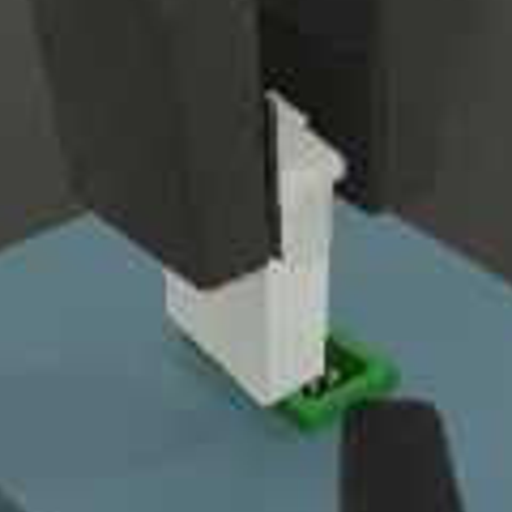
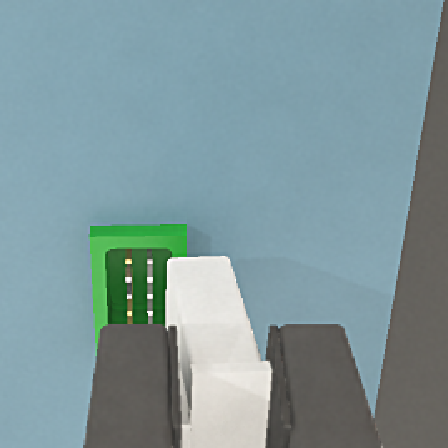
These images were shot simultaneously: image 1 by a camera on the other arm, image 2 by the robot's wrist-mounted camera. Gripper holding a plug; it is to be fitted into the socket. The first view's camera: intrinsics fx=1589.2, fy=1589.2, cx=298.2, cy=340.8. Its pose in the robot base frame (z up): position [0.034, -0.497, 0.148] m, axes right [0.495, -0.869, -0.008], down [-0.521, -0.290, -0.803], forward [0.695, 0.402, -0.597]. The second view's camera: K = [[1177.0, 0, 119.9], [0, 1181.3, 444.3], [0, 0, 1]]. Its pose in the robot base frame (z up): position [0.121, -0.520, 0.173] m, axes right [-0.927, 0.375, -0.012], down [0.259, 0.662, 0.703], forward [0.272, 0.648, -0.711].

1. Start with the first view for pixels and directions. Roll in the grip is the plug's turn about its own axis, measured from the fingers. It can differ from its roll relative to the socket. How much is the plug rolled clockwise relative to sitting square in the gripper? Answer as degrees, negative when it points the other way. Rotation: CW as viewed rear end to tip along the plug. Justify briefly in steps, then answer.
Across its tip, its midline runs from (212, 359) to (275, 325)
Square in the fingers, that would run from (212, 359) to (275, 325)
So it's rolled about 0°
Answer: 0
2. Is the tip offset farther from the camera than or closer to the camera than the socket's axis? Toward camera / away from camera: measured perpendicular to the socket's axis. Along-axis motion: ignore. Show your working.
The first view: tip at (244, 342), socket at (289, 345)
The second view: tip at (196, 315), socket at (139, 303)
Let g be the gap along the axis, d the offset away from the first view's camera, and s the offset to the right in the first view
s ≈ -5.0 mm
In the first view it looks 0.5 mm out along the axis: 0.8 g + 0.6 d + 0.01 s = 0.5
In the second view it looks 7.8 mm across the axis (right is positive): -0.6 d - 0.8 s = 7.8
Solving: g = 5.4 mm, d = -6.3 mm
Answer: closer
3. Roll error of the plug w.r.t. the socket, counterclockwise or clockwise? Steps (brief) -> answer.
Across its tip, its midline runs from (212, 359) to (275, 325)
Matched to the socket, that would run from (213, 360) to (274, 324)
So it's rolled about 2° clockwise
Answer: clockwise
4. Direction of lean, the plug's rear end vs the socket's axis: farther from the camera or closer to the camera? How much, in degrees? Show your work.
Tip at (244, 342)
10 mm back along its center line: (243, 275)
If it were straight, that would be at (241, 265)
The difference has a component of 9.3 px closer to the camera
At about 5.37 px/mm, that's 9.3 / 5.37 = 1.7 mm
Its rear end leans asin(1.7 / 10) = 10° that way, so its tip points farther from the camera
Answer: closer, 10°
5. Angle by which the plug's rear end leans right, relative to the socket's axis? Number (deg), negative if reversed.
1
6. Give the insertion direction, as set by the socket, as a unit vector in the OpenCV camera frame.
[0.01, 0.80, 0.60]
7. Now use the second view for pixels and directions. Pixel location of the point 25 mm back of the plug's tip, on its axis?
(222, 418)
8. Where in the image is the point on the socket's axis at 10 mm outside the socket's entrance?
(139, 348)
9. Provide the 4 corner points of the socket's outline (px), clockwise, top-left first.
(104, 248), (172, 247), (172, 353), (109, 354)
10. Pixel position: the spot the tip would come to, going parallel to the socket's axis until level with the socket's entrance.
(194, 291)
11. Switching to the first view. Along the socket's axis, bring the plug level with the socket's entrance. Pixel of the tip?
(245, 381)
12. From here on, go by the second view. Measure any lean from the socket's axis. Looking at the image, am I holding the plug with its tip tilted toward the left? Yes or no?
Yes
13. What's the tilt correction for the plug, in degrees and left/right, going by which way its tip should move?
5° right
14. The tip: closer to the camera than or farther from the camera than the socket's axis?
closer
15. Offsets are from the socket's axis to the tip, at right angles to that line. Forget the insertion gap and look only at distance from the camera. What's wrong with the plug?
Too close to the camera.
